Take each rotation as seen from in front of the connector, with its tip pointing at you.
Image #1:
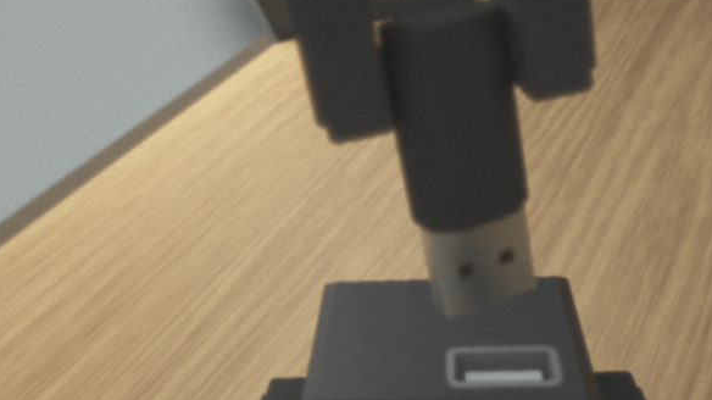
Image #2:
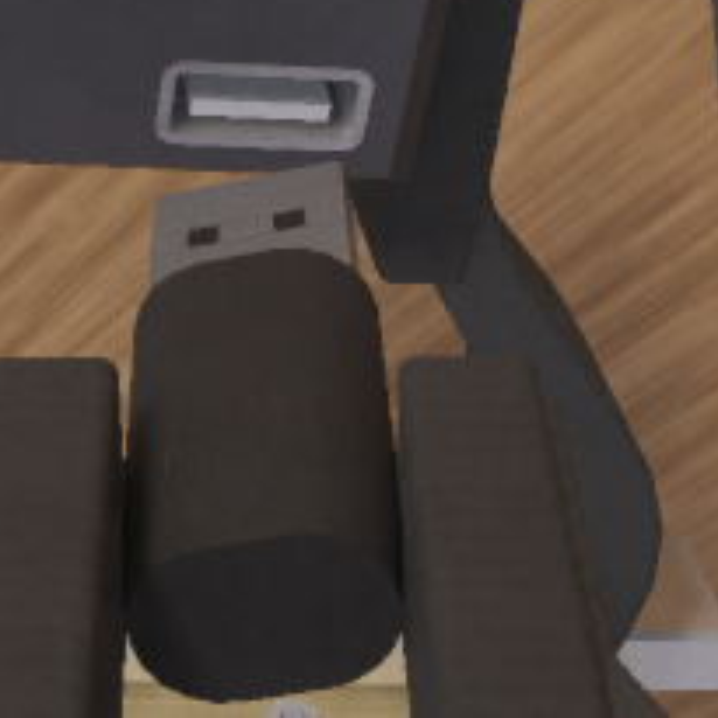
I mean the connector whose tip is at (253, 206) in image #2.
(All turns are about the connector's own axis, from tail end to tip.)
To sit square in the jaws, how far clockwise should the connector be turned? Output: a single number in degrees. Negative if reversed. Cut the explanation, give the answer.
-12
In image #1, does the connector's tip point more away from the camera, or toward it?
away
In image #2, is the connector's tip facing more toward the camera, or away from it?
away
